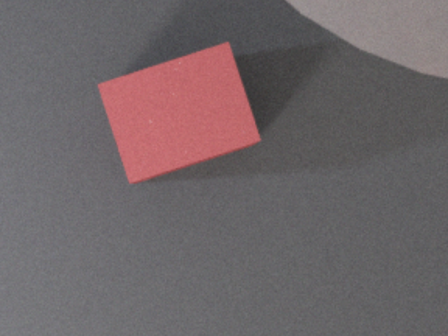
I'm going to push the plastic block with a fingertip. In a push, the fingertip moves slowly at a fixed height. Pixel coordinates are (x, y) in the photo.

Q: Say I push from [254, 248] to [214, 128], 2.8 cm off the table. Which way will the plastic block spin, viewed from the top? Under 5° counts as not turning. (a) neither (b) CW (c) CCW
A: c
